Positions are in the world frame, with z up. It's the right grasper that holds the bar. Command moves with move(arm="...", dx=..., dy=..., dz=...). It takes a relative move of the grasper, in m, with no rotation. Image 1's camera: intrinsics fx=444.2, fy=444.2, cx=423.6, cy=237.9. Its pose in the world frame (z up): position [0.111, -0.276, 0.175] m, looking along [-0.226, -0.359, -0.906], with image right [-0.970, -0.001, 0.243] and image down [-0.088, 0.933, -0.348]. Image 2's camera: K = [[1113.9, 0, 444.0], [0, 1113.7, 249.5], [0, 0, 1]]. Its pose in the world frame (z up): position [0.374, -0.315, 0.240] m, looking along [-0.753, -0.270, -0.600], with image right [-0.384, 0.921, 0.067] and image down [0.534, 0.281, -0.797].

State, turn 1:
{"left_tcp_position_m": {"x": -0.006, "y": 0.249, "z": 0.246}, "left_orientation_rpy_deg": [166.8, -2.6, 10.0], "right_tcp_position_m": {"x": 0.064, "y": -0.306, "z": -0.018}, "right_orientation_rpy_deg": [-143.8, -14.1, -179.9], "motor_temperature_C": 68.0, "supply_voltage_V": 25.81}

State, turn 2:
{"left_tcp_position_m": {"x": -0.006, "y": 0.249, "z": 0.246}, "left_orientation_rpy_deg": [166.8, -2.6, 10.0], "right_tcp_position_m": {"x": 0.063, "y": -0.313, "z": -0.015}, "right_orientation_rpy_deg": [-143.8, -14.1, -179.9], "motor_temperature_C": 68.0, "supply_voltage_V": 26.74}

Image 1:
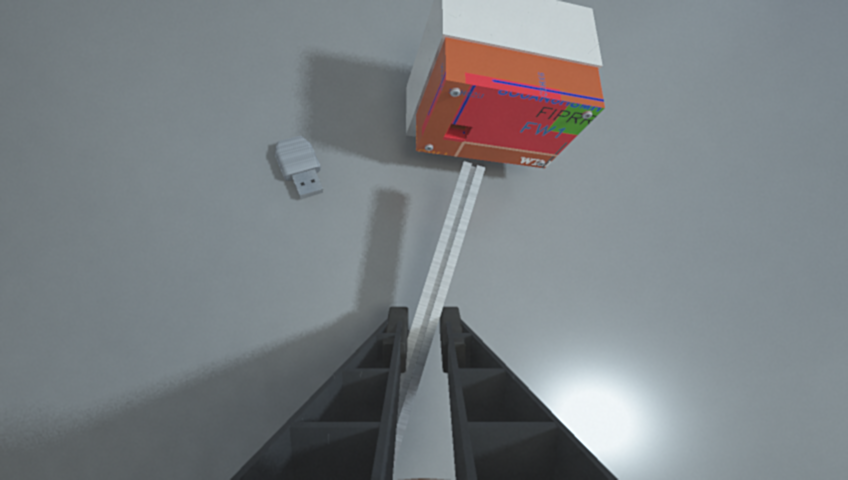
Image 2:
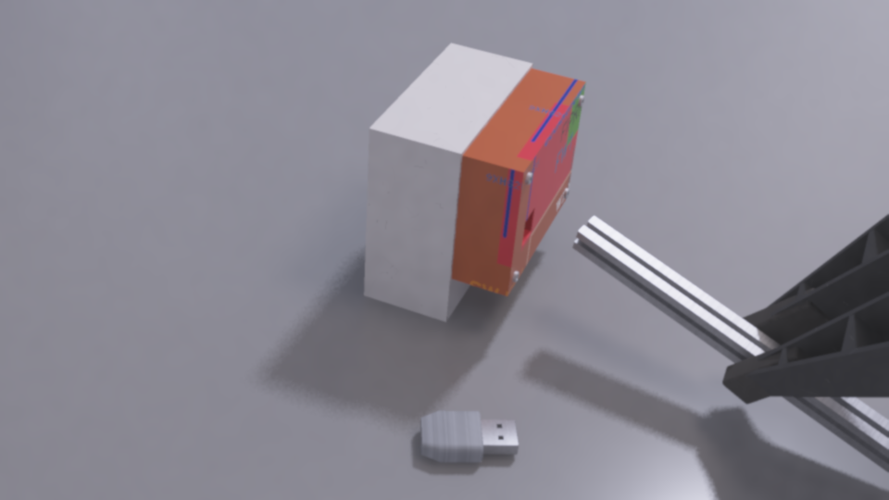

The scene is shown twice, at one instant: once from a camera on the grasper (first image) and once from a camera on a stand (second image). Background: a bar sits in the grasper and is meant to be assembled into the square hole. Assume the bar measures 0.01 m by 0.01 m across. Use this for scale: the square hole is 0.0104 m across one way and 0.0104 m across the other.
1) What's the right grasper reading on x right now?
0.063 m
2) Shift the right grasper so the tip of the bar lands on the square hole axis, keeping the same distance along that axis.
move(arm="right", dx=0.007, dy=0.000, dz=0.000)
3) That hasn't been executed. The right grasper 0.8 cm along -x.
move(arm="right", dx=-0.008, dy=0.000, dz=0.000)
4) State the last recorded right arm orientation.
[-143.8, -14.1, -179.9]
